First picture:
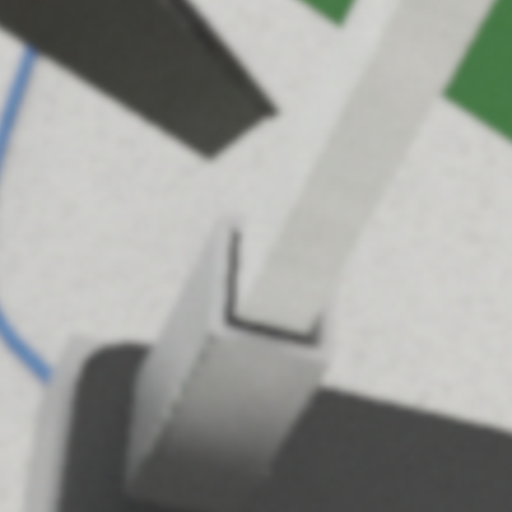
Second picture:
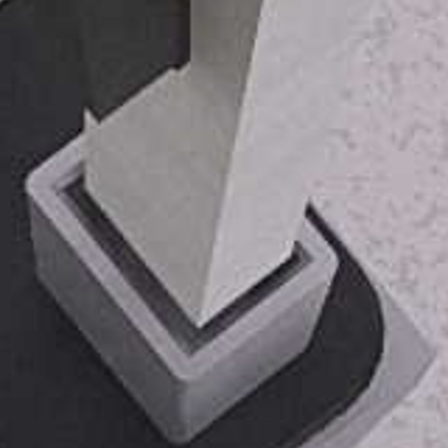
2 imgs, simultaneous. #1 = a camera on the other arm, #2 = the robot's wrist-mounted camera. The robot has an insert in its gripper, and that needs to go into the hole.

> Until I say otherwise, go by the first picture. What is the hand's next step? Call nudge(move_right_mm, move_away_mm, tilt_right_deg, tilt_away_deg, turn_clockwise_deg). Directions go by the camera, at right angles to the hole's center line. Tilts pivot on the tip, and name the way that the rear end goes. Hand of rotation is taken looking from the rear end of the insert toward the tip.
nudge(0.4, -0.2, 0, 0, 0)
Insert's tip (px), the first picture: (274, 281)
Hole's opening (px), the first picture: (275, 285)
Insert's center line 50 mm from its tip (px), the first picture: (417, 9)
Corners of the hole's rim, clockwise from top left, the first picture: (236, 226), (320, 249), (316, 344), (228, 323)
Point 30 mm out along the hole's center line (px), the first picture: (359, 130)
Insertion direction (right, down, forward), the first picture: [-0.45, 0.66, 0.60]
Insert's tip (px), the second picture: (187, 222)
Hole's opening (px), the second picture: (182, 222)
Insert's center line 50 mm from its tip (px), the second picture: (212, 55)
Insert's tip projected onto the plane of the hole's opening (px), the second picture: (187, 222)
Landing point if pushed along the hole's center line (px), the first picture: (273, 282)
